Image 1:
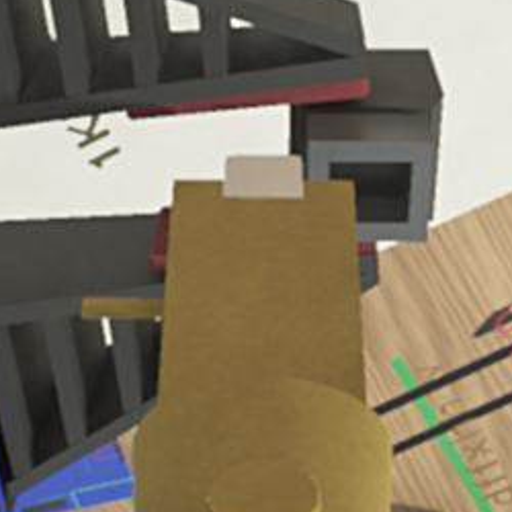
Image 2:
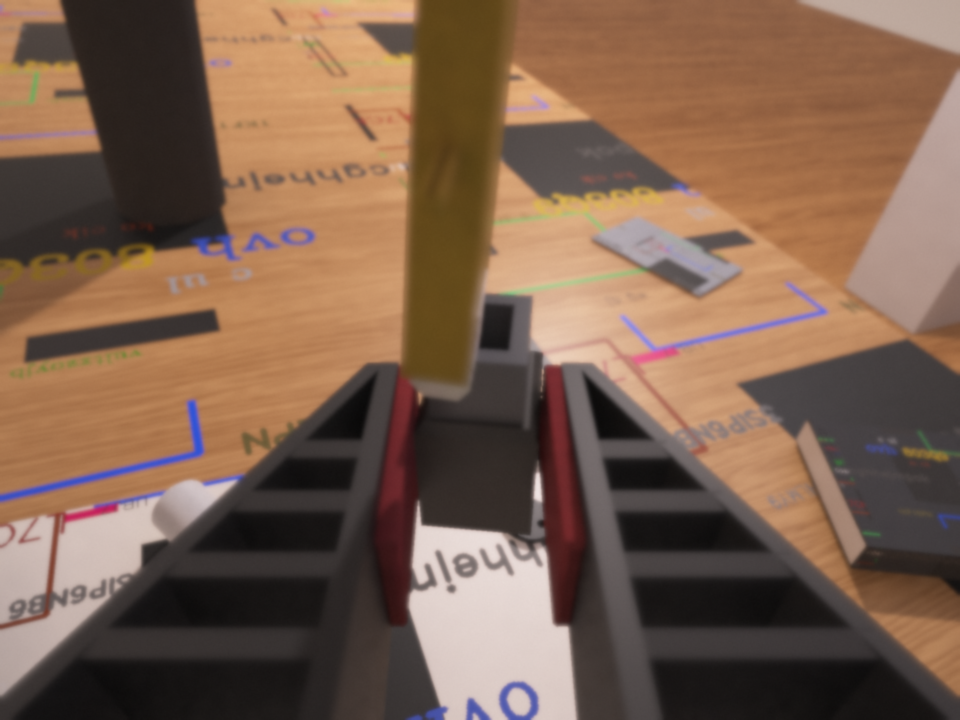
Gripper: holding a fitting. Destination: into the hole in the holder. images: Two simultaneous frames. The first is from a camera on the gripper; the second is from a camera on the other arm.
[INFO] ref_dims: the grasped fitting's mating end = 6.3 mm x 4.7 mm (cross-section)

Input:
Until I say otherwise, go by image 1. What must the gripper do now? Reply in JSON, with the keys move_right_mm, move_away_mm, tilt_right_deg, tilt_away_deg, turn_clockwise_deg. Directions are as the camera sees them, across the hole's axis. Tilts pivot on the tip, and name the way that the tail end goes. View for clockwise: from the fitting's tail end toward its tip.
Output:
{"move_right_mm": 9.0, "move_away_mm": 3.1, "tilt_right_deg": 0, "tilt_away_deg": -5, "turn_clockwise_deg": 0}
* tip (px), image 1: (262, 170)
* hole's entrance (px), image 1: (369, 192)
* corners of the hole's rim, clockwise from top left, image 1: (328, 161), (413, 161), (408, 223), (326, 223)
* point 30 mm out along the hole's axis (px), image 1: (393, 353)
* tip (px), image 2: (444, 381)
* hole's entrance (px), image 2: (482, 325)
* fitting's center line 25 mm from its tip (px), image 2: (469, 70)
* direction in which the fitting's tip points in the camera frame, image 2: [-0.09, 0.76, 0.64]
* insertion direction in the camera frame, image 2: [0.00, 0.76, 0.65]
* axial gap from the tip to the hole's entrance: 0.9 mm
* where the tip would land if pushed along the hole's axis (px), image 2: (444, 389)
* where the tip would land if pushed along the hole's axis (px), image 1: (262, 166)

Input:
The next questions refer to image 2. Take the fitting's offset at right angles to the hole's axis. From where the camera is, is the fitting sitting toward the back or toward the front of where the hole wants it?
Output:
front
